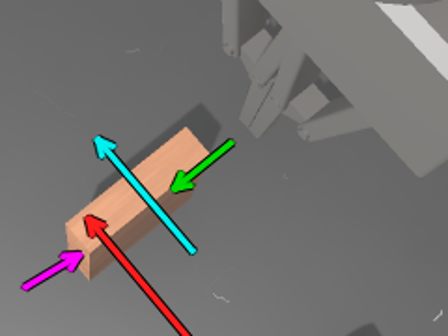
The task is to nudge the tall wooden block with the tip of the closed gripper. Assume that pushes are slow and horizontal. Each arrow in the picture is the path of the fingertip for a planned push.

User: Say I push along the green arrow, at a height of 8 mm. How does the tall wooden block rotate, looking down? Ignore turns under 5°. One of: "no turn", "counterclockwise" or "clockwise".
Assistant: no turn
